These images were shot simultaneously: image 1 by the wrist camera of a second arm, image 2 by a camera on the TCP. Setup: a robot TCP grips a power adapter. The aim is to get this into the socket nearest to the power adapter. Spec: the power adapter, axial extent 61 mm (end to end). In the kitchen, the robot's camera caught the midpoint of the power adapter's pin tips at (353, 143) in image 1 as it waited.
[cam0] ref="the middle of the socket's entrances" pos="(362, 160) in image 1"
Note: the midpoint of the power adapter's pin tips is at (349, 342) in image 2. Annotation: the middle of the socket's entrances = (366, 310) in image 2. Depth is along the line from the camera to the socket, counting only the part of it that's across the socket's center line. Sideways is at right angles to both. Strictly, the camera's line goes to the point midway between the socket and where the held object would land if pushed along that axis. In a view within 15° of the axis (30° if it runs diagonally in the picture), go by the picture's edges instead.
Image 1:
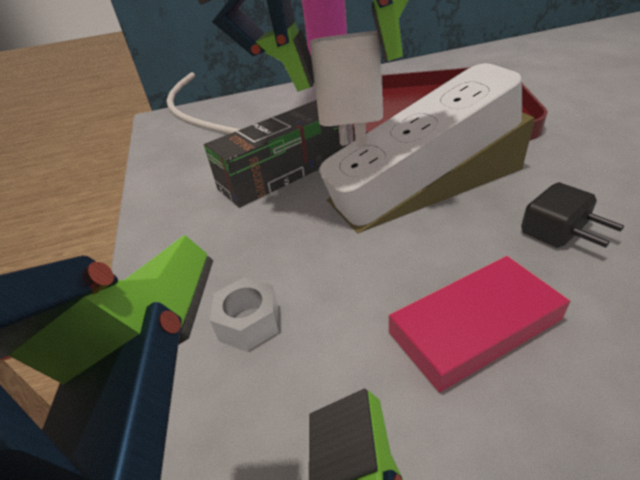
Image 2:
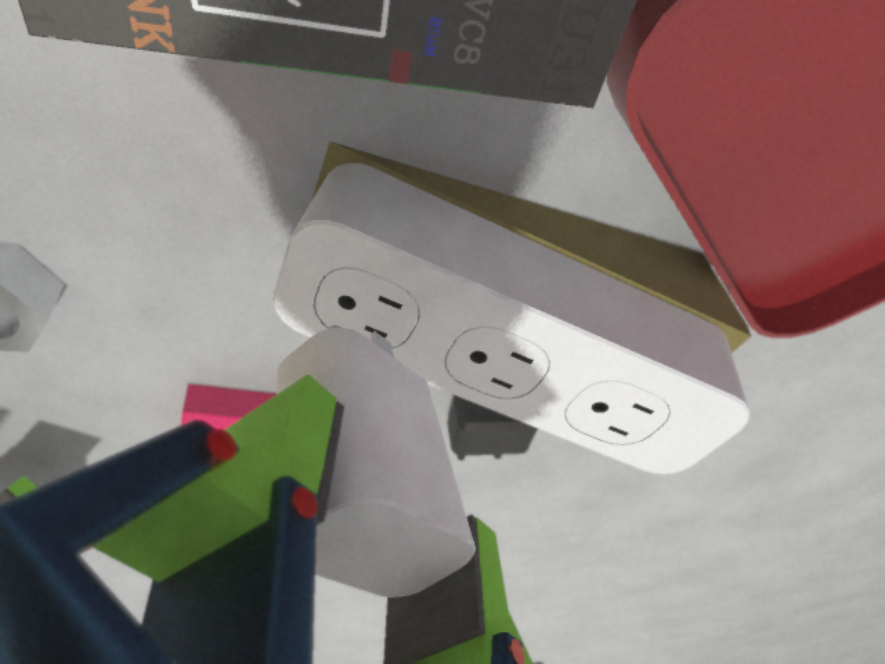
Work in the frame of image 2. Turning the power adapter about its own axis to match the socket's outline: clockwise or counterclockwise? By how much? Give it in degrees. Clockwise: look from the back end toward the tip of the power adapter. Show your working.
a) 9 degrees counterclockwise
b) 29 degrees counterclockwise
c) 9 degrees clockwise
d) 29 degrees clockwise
Across its tip, its midline runs from (330, 357) to (369, 326)
Matched to the socket, that would run from (342, 361) to (358, 321)
So it's rolled about 29° clockwise
Answer: b
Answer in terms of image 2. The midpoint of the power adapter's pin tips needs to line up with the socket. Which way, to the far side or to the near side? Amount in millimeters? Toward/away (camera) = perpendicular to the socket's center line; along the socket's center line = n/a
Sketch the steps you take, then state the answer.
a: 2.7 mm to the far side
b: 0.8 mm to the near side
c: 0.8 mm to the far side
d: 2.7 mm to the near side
Image 2: tip at (349, 342), socket at (366, 310)
Image 1: tip at (353, 143), socket at (362, 160)
Let g be the gap along the axis, d the offset away from image 2's camera, and s the offset to the right in image 2
s ≈ -1.1 mm
In image 2 it looks 9.3 mm out along the axis: 0.68 g + 0.73 d = 9.3
In image 1 it looks 12.0 mm out along the axis: 0.81 g - 0.54 d + 0.22 s = 12.0
Solving: g = 14.6 mm, d = -0.8 mm
Answer: c
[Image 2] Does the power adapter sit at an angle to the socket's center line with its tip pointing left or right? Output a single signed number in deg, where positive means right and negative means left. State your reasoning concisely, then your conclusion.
Tip at (349, 342)
50 mm back along its center line: (376, 504)
If it were straight, that would be at (286, 509)
The difference has a component of 81.8 px right
At about 4.93 px/mm, that's 81.8 / 4.93 = 16.6 mm
Its back end leans asin(16.6 / 50) = 19° that way, so its tip points left
Answer: -19
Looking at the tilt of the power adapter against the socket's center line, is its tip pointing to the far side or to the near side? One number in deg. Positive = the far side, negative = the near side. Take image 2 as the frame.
9
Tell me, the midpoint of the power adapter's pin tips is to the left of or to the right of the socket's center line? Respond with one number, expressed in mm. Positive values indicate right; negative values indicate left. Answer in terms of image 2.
-1.1
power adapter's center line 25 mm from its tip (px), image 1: (349, 102)
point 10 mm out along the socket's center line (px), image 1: (357, 148)
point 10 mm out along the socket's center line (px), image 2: (357, 334)
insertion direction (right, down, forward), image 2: [0.14, -0.67, 0.73]
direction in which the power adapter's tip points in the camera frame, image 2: [-0.22, -0.65, 0.73]
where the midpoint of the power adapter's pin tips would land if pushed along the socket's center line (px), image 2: (363, 307)
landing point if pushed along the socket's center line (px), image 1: (359, 161)
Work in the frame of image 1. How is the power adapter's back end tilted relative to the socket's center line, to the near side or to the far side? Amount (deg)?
15 degrees to the far side
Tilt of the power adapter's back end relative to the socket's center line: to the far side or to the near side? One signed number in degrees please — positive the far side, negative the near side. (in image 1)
15
